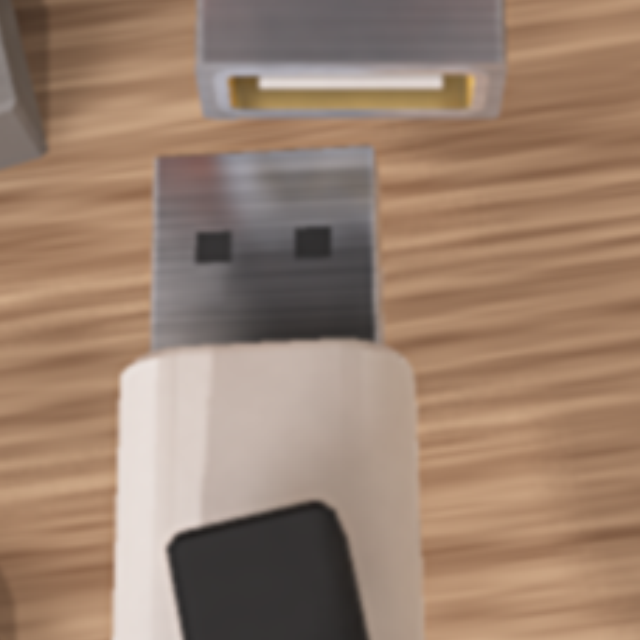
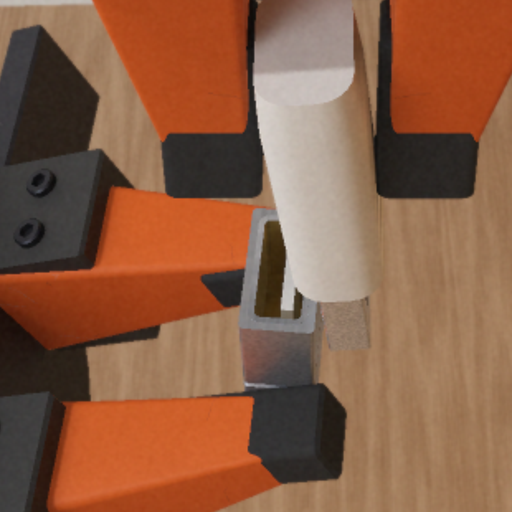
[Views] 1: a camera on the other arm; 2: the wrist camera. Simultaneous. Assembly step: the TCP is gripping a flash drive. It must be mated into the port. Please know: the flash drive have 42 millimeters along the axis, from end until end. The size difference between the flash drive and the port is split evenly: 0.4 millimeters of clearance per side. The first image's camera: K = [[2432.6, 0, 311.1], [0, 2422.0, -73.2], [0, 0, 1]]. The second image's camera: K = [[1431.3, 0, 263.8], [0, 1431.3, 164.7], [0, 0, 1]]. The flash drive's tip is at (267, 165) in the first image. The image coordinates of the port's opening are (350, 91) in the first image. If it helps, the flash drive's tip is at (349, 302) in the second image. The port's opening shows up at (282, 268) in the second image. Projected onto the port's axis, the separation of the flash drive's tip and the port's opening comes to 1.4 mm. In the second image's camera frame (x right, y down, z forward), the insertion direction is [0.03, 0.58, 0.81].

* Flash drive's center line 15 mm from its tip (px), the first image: (268, 428)
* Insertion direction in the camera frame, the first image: [0.01, -0.91, 0.42]
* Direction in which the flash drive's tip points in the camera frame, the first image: [-0.01, -0.86, 0.51]
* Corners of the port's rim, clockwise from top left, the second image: (265, 219), (310, 223), (300, 320), (253, 316)
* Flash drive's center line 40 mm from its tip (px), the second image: (307, 61)
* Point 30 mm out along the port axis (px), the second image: (275, 103)
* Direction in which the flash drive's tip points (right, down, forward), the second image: [0.14, 0.60, 0.79]
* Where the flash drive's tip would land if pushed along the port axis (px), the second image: (349, 309)
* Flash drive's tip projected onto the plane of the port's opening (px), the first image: (268, 142)
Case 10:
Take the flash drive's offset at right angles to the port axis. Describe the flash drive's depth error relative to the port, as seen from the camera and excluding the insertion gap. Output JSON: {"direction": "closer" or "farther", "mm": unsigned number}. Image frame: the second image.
{"direction": "closer", "mm": 5}
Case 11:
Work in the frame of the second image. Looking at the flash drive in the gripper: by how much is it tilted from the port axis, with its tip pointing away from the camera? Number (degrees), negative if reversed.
-2
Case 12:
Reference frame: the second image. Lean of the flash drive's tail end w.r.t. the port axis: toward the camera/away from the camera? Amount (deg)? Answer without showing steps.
Away, 2°
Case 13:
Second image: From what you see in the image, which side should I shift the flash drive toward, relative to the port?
The left
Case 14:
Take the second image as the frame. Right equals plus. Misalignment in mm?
7 mm
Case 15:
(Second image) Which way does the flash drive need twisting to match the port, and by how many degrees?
Clockwise, 5°
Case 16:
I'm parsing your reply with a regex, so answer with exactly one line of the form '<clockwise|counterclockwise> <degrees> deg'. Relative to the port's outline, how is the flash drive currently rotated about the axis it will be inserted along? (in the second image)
counterclockwise 5 deg
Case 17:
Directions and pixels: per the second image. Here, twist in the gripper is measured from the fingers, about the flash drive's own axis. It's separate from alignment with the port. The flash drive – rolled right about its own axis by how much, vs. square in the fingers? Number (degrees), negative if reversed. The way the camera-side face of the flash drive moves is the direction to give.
0
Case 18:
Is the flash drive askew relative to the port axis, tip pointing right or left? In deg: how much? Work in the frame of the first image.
Left, 1°
